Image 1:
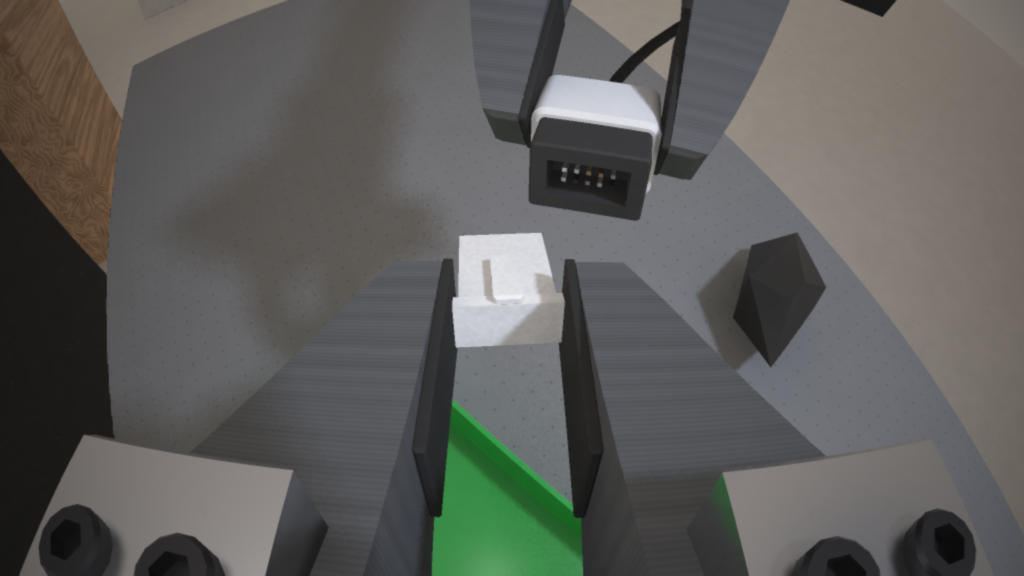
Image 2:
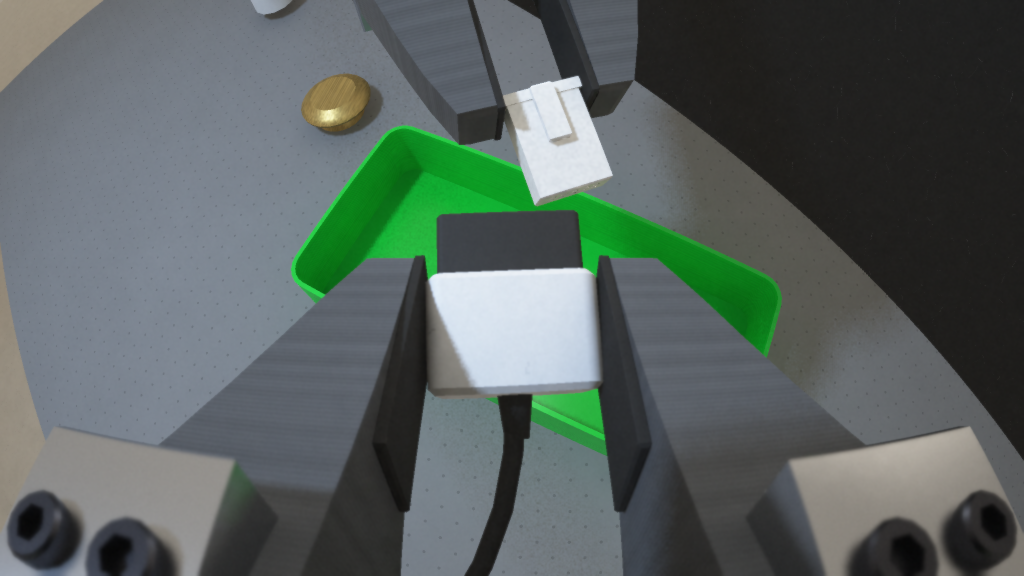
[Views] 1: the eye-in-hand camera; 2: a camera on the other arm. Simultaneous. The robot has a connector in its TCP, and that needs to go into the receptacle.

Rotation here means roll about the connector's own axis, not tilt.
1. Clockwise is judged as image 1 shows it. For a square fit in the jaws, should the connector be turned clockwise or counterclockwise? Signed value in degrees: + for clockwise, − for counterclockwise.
0
